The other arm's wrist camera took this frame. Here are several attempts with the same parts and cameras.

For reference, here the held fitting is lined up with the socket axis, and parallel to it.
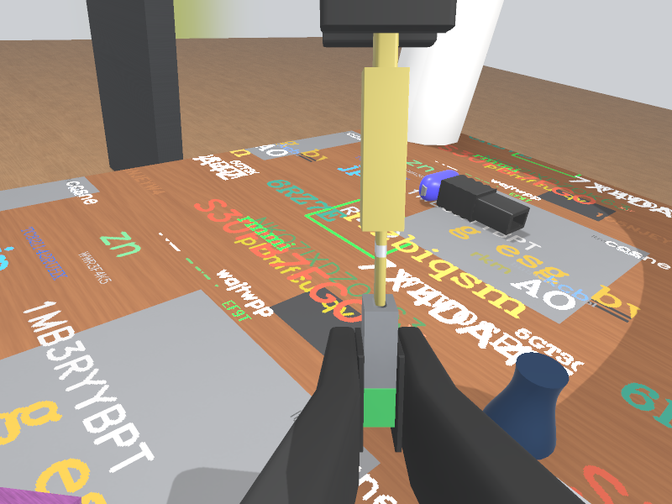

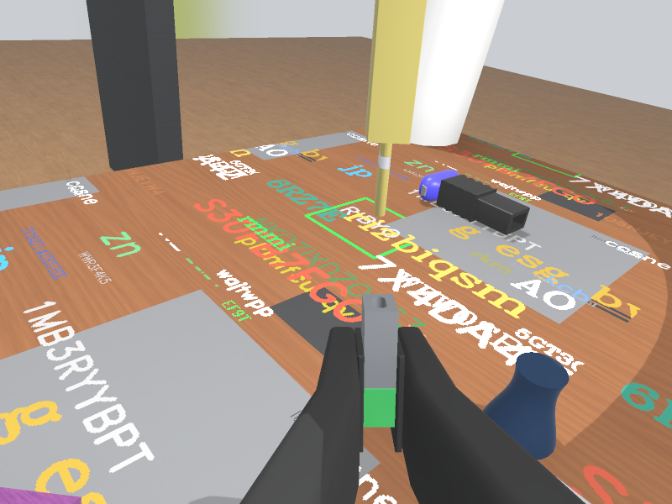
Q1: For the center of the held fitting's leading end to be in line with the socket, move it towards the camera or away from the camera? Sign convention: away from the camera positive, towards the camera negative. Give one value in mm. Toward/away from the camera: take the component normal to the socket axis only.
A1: -6.0

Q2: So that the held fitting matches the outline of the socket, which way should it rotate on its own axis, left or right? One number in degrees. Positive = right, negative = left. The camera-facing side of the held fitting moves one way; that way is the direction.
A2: 0

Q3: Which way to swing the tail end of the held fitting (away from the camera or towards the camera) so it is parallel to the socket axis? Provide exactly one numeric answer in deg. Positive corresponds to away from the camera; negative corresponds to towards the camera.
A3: 13

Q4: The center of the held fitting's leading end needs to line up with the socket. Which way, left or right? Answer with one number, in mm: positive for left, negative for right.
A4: -0.4

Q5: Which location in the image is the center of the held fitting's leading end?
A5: [379, 211]

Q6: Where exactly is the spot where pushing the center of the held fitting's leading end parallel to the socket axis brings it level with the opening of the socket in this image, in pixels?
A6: [377, 292]

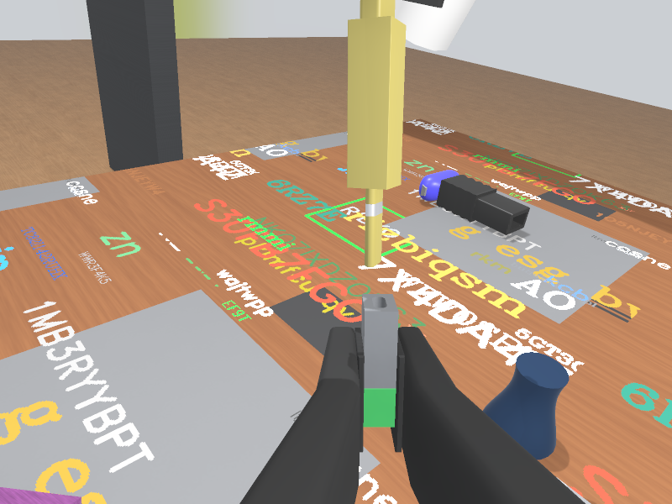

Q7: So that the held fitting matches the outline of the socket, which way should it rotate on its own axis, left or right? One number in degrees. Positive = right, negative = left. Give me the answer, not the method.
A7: 24

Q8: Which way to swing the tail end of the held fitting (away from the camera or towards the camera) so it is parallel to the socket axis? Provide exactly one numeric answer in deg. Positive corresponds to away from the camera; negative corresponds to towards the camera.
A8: 0

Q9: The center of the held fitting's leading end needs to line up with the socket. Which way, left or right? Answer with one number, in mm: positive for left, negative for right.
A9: -1.3

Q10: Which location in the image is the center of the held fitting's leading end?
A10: [373, 263]

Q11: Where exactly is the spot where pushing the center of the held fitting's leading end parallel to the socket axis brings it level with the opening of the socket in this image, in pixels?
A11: [372, 302]

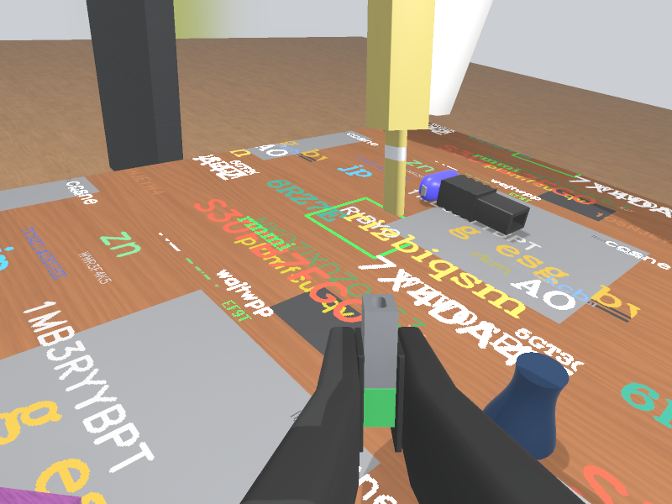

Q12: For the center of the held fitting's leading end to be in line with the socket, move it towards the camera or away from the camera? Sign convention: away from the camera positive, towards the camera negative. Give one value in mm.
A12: 2.6

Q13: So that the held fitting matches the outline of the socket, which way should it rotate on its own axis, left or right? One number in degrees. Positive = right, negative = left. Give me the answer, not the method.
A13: -23

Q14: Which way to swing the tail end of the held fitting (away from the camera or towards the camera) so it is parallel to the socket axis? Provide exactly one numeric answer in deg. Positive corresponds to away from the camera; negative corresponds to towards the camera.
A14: 4

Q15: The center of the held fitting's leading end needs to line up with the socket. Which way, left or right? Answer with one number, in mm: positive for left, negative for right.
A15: 2.1

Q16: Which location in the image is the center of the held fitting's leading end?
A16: [393, 212]

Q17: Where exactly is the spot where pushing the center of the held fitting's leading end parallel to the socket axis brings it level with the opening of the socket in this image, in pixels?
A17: [390, 307]

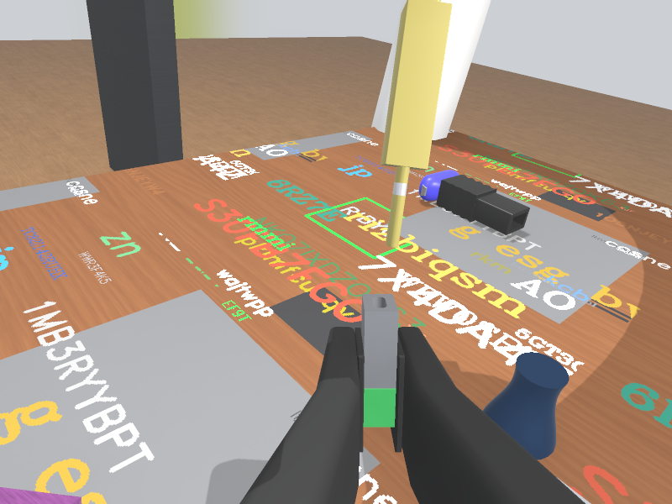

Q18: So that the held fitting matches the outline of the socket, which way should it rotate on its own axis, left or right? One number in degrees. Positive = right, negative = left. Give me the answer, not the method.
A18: -1

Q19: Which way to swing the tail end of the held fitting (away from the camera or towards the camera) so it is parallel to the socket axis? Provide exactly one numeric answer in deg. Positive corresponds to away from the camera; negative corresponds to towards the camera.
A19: -7

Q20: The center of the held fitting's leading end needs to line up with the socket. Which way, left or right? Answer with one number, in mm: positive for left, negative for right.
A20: 2.0

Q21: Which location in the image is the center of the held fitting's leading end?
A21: [391, 245]

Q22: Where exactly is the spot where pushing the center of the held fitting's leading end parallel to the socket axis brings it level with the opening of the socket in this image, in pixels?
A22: [390, 302]

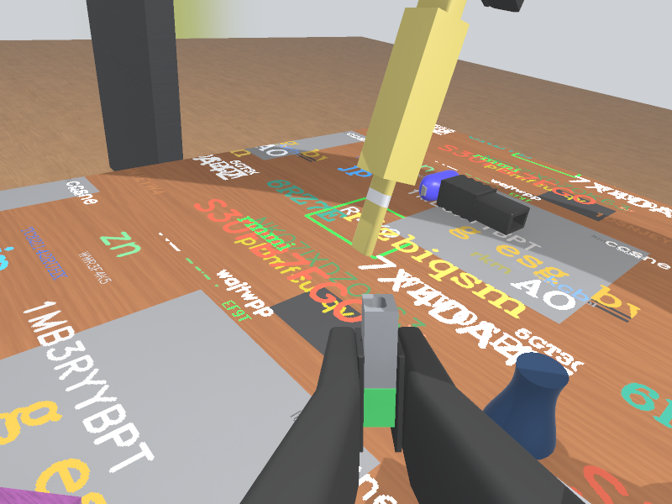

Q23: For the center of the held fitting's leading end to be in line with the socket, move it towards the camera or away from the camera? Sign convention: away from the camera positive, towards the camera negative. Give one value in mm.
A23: 0.4

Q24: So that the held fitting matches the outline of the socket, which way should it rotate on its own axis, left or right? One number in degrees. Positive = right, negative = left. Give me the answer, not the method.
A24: -32

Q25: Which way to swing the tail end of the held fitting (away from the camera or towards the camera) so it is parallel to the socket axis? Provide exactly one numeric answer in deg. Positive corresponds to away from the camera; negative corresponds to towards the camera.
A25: 0

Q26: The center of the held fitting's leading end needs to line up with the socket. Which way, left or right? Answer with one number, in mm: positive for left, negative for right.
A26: -3.6

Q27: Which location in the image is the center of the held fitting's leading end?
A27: [361, 251]

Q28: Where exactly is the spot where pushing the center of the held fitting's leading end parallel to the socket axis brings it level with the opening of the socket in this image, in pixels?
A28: [360, 302]

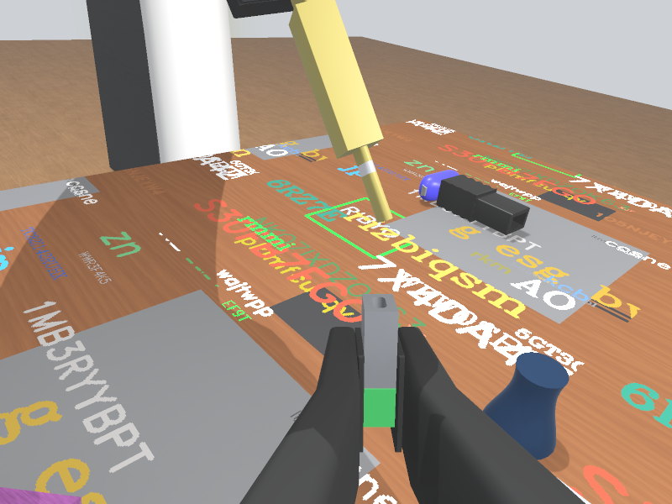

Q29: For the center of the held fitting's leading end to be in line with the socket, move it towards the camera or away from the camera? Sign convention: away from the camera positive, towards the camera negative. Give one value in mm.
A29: -5.2

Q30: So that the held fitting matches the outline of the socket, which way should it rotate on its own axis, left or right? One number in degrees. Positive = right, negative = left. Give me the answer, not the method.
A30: -16

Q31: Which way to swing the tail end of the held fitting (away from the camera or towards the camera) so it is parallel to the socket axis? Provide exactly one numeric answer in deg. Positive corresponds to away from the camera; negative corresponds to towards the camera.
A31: -7

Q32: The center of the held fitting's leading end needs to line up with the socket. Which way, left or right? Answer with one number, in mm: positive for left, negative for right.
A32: 0.7

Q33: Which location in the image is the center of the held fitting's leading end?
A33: [385, 220]

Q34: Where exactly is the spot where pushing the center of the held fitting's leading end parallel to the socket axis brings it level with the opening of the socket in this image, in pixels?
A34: [383, 293]
